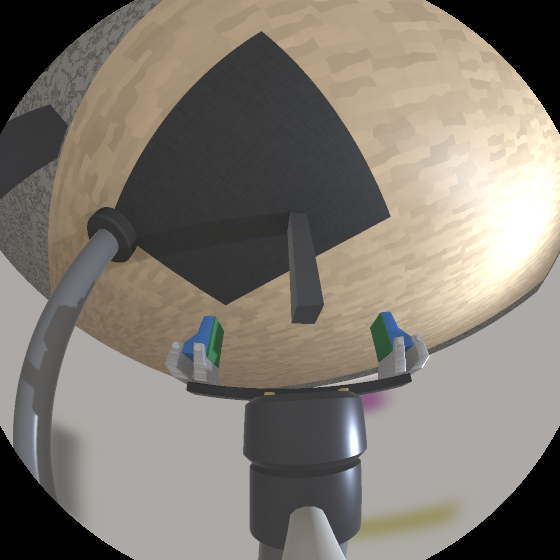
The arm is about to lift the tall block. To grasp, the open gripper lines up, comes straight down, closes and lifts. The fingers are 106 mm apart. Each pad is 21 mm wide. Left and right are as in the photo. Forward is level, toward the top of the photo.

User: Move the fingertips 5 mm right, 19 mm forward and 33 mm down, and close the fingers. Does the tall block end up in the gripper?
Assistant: No

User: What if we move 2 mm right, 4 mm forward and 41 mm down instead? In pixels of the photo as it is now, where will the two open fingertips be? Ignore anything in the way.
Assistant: (230, 275) and (364, 273)

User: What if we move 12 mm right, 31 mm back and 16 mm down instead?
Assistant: (246, 326) and (369, 322)
